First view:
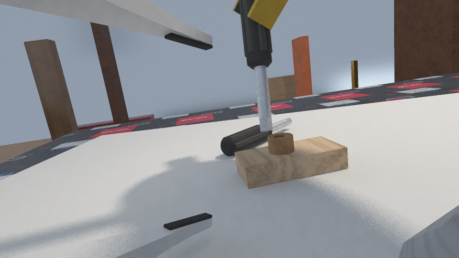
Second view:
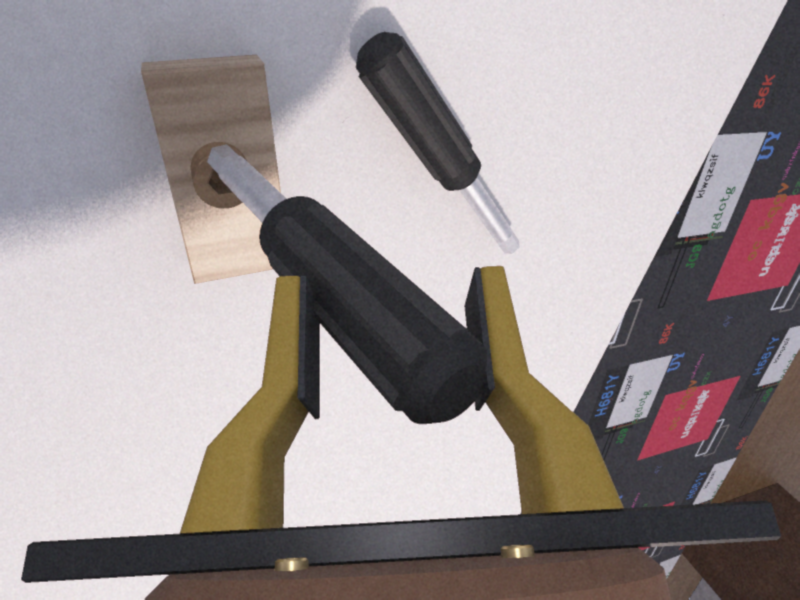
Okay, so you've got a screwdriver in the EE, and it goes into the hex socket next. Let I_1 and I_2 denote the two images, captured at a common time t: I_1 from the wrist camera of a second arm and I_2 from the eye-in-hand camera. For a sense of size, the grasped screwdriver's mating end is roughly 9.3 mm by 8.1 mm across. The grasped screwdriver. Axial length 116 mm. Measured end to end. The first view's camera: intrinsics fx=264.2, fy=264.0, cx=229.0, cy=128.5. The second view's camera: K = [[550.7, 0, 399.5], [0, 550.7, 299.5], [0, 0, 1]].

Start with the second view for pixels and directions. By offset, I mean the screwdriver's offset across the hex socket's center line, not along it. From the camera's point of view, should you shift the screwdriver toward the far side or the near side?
The far side
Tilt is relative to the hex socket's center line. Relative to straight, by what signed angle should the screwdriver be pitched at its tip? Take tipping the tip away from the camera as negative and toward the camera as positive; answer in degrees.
-6°
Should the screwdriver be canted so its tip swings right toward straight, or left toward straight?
Right
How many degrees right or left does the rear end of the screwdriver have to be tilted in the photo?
13° left.
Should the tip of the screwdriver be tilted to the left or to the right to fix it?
The tip should be tilted to the right.
